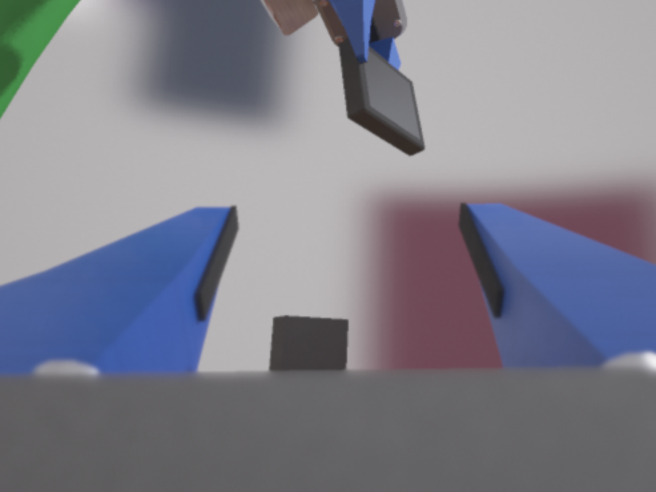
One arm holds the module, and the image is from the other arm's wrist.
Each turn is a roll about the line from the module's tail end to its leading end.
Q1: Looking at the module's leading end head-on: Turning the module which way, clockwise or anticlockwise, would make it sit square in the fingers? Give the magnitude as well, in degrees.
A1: Clockwise, 22 deg

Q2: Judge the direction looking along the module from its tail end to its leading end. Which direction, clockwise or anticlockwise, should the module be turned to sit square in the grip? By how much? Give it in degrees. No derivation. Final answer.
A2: Anticlockwise, 22 deg

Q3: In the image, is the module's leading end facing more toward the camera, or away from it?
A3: Toward
